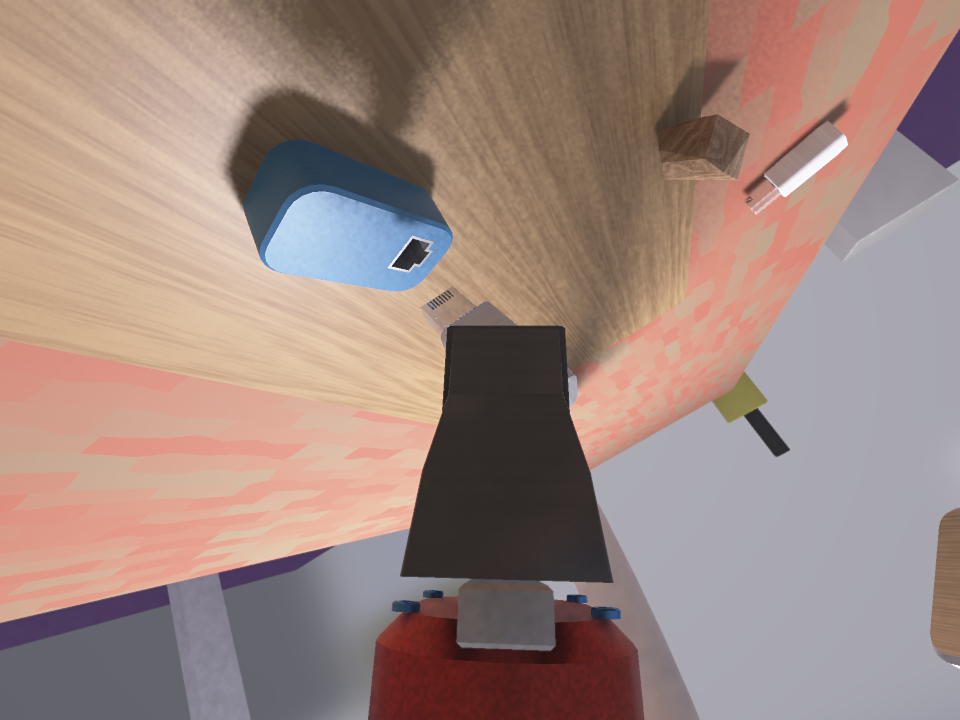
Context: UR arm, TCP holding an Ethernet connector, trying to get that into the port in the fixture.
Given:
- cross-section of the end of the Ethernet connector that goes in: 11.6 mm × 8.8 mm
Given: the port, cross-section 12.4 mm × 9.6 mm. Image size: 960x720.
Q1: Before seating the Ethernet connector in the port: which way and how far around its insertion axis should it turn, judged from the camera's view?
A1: counterclockwise 42.4°
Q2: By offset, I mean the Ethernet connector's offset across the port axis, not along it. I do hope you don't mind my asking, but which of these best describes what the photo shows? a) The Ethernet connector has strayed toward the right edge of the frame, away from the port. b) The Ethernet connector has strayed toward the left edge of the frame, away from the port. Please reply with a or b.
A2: a
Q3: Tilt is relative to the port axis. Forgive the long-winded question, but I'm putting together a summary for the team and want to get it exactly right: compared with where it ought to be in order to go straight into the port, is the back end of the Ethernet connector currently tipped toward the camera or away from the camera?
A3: Toward
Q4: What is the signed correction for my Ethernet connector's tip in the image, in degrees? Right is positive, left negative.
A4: 14.3°
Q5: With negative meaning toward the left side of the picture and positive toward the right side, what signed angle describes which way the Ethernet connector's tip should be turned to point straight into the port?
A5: +14.3°
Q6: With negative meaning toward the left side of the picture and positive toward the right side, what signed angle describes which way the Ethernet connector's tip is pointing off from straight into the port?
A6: -14.3°
